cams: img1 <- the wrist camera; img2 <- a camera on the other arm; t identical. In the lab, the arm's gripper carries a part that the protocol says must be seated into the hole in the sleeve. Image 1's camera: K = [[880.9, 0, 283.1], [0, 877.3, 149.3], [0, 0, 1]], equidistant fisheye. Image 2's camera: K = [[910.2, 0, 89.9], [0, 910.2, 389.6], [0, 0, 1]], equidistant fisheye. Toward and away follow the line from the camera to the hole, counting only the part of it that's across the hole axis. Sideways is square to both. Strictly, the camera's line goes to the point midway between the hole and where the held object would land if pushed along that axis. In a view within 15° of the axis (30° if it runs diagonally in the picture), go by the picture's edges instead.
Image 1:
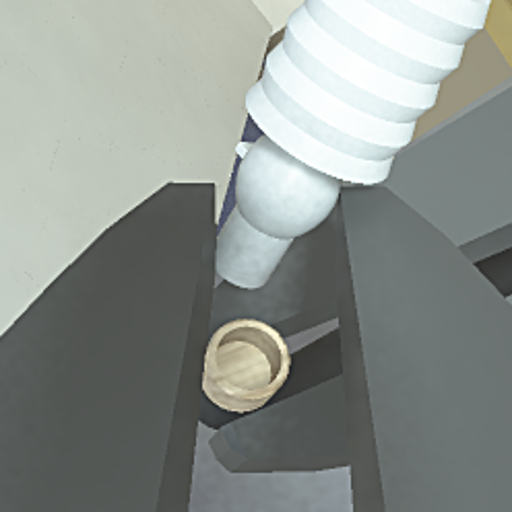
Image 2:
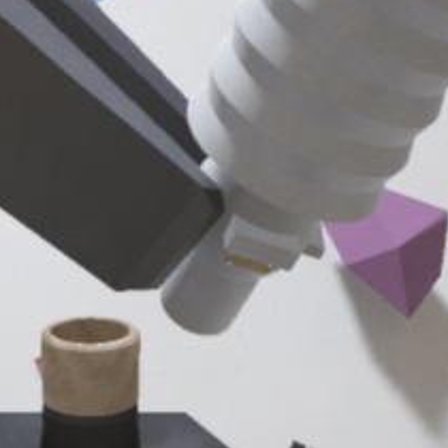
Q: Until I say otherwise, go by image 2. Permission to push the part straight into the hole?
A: Not yet. Swing the part's rear end 19° left and 28° to the far side, pivoting on its tip. Move the part 12.2 mm left and 2.3 mm to the far side. Then push it straight in.
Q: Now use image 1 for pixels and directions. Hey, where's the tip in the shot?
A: (237, 267)
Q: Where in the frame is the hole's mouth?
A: (249, 358)
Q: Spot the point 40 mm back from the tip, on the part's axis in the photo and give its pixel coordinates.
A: (379, 29)
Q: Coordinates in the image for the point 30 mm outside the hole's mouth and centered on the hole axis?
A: (299, 282)
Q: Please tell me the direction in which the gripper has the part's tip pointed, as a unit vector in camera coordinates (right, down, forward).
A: [-0.46, 0.79, 0.41]
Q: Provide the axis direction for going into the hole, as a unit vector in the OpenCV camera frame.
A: [-0.22, 0.49, 0.84]
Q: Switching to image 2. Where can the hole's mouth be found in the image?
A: (90, 330)
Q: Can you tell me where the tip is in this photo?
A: (195, 306)
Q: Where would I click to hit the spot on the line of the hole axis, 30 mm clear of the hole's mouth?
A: (90, 75)
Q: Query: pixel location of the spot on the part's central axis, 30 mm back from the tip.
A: (314, 100)
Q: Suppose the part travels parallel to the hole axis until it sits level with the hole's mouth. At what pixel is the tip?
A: (194, 339)
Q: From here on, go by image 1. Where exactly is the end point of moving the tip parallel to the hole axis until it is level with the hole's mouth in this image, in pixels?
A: (232, 277)
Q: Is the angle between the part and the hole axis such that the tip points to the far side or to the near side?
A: near side
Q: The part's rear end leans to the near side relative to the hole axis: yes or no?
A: no
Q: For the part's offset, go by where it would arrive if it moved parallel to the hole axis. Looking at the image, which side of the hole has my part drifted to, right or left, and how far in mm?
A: Left, 7.7 mm
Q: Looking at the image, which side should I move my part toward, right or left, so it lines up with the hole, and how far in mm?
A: Right, 7.7 mm
